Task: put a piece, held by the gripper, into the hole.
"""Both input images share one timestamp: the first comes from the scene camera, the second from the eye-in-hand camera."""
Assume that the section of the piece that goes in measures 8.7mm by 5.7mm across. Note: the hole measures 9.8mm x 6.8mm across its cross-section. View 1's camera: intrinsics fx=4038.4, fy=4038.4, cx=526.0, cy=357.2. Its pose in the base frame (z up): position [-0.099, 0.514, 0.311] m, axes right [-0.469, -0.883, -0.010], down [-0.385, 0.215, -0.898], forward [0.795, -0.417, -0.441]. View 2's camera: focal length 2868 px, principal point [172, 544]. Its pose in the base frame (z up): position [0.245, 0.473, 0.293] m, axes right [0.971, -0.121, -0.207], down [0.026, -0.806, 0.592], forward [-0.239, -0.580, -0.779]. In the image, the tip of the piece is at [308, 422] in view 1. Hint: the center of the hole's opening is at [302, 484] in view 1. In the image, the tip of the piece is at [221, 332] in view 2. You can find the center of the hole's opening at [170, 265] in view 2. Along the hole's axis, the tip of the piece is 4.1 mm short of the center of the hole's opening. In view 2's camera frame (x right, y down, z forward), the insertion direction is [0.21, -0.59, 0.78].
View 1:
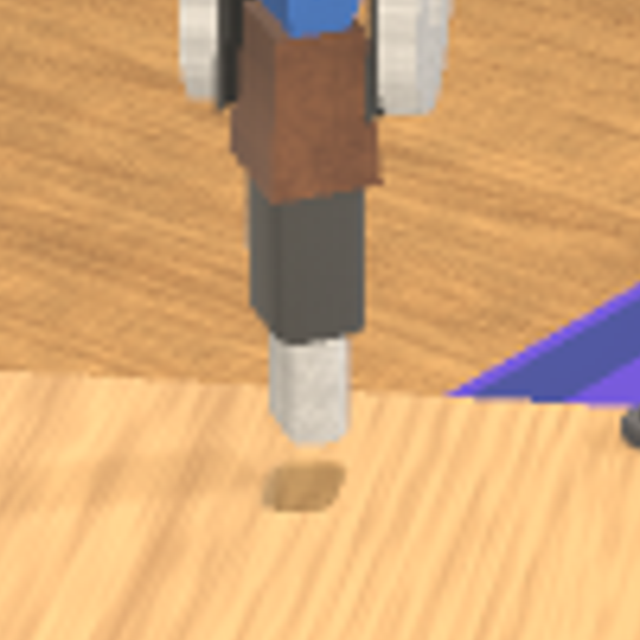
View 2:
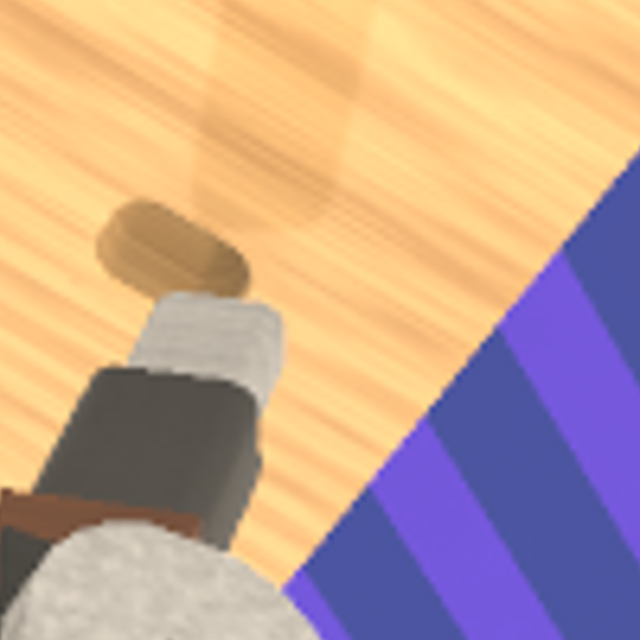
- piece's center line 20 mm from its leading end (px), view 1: [305, 229]
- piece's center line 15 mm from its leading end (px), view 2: [158, 464]
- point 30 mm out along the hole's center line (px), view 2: [60, 535]

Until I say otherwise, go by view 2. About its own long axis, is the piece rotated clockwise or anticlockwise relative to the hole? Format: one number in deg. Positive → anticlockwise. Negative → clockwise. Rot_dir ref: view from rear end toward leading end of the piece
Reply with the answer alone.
31

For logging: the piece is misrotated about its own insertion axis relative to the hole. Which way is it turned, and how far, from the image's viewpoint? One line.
counterclockwise 31 degrees
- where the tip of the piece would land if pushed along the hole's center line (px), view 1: [309, 461]
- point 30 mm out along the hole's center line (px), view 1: [290, 184]
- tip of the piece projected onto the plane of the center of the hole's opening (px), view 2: [233, 299]

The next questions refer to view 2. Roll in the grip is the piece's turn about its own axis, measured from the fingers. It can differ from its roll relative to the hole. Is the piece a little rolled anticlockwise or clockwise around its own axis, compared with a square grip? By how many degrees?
31° anticlockwise

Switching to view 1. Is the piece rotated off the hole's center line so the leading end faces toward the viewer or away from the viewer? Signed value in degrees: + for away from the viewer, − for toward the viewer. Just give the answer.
3

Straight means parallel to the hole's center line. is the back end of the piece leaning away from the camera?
no

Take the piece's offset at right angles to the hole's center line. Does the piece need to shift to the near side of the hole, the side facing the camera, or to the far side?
near

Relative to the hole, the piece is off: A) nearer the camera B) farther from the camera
B
